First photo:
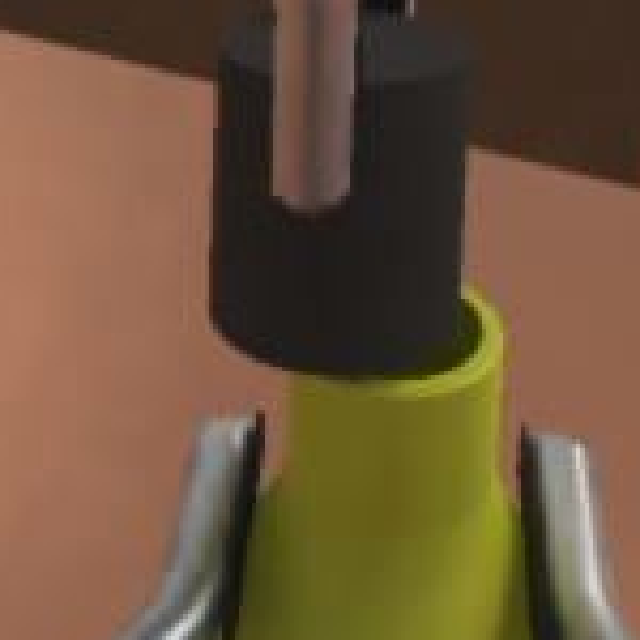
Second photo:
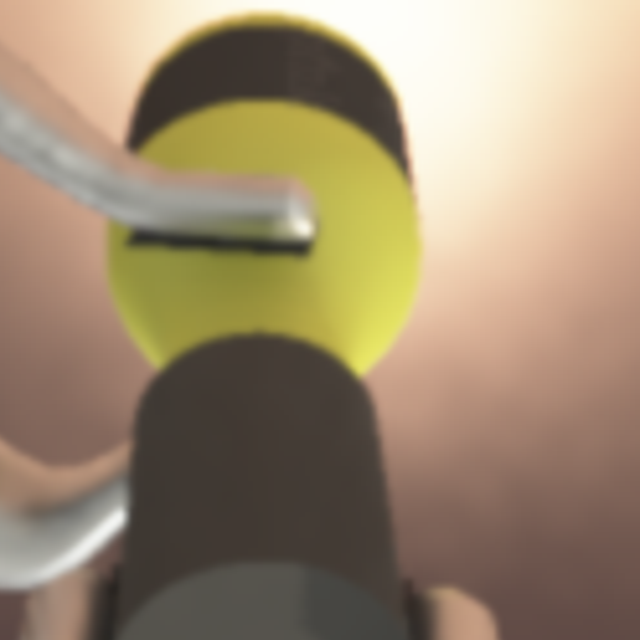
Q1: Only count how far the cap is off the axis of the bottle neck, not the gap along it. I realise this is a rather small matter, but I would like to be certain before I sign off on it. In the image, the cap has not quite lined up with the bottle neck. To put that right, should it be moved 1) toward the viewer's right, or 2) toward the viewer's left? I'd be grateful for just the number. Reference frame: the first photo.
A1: 1

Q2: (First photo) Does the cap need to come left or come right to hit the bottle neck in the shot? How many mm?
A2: Right, 6.5 mm

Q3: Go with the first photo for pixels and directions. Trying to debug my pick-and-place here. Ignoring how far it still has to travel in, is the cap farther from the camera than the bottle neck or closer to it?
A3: Farther

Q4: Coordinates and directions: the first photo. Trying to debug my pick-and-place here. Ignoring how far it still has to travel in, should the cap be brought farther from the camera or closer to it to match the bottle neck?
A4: Closer

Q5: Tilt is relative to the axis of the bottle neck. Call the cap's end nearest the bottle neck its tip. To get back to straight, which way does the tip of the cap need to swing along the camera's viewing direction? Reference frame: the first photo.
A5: Away from the camera

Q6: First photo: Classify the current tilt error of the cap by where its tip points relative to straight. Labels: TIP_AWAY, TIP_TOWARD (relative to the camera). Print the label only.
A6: TIP_TOWARD
